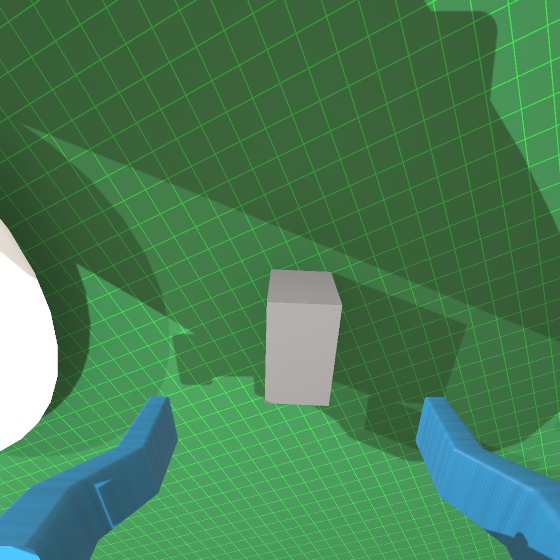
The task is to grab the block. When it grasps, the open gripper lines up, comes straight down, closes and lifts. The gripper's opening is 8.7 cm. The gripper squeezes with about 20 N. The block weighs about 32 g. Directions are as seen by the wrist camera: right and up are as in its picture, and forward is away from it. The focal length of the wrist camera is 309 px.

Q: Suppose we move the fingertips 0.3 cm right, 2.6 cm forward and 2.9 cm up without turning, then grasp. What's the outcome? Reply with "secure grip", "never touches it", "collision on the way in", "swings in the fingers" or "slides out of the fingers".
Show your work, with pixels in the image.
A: Open fingertips: (200, 328) and (399, 327)
Their height above the table: 0.8 cm
Way in: clear.
The fingers overlap it by 2.2 cm from their tips.
Width at the pads: 2.6 cm
Once gripped, the pads press on it head-on.
Weight: about 32 g
Center of mass: (298, 335), 0.1 cm horizontally from the middle of where it's gripped
The pads can hold that.
Answer: secure grip
